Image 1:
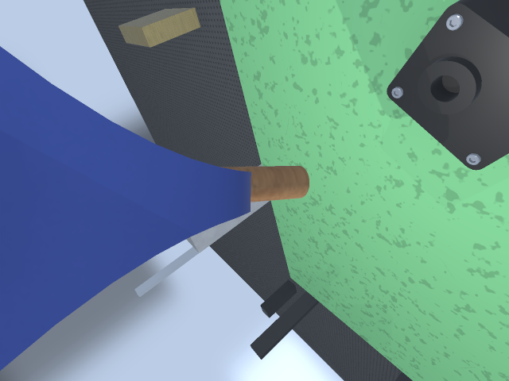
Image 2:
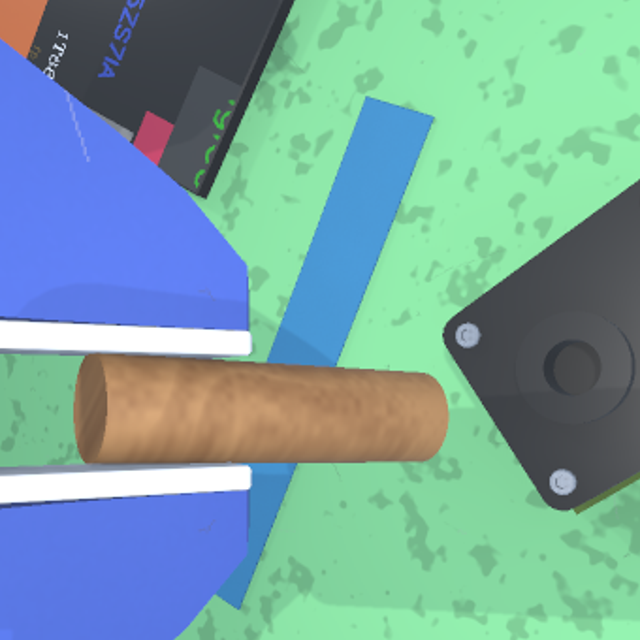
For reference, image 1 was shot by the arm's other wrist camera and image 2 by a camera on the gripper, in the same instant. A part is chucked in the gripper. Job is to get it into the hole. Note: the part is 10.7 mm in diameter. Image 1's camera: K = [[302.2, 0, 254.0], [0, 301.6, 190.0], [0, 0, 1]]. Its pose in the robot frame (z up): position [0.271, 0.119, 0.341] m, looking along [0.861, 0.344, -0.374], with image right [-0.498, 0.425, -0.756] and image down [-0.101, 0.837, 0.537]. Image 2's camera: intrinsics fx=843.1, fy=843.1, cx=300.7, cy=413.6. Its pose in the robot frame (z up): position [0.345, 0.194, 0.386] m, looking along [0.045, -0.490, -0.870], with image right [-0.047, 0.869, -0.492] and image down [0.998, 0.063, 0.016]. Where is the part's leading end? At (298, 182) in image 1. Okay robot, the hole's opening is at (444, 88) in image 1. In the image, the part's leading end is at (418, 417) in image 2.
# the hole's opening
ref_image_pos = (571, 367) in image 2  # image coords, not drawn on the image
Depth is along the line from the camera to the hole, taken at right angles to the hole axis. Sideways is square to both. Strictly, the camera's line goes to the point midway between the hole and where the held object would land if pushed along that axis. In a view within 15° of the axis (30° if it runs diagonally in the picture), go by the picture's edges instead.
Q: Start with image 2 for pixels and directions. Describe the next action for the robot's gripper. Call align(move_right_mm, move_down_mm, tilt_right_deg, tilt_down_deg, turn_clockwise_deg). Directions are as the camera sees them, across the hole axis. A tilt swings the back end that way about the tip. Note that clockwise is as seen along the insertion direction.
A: align(2.2, -8.2, 30, 2, 0)
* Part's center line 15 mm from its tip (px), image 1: (259, 183)
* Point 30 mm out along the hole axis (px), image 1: (401, 122)
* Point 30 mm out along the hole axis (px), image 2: (532, 361)
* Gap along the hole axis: 74.6 mm
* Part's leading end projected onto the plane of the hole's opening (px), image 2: (560, 409)
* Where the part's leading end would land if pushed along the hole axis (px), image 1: (423, 88)
